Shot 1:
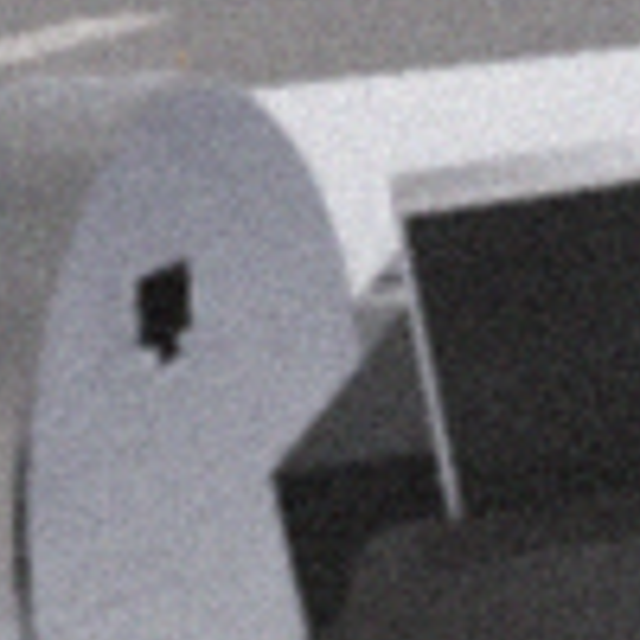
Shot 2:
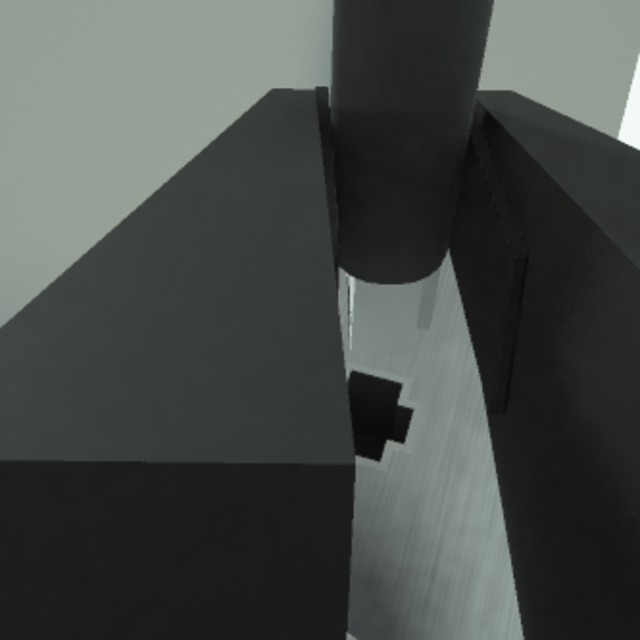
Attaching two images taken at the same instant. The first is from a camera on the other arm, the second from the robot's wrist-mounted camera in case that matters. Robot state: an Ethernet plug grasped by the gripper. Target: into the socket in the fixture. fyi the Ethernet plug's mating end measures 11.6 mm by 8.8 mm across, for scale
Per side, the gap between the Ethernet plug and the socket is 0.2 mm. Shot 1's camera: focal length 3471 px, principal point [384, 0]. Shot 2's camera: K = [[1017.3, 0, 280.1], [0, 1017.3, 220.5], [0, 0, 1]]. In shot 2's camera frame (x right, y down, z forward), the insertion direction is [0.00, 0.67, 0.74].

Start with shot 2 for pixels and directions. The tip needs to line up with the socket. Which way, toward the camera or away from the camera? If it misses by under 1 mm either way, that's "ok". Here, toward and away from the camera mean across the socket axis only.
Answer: ok
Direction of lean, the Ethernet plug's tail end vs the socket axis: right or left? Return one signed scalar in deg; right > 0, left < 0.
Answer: 0
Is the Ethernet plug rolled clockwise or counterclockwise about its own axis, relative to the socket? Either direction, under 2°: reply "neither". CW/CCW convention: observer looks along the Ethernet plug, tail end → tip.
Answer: Counterclockwise
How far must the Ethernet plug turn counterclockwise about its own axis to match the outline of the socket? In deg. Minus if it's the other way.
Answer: -17
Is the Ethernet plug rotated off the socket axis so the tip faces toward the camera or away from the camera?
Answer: Away
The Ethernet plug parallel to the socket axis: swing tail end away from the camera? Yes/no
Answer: Yes
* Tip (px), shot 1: [380, 305]
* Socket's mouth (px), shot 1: [164, 304]
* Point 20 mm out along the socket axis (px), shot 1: [364, 303]
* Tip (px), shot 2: [378, 311]
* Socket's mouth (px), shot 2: [365, 414]
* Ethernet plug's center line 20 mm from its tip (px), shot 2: [389, 197]
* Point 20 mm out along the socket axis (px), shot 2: [376, 319]
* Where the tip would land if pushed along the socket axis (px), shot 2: [366, 414]
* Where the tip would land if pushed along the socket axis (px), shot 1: [164, 305]
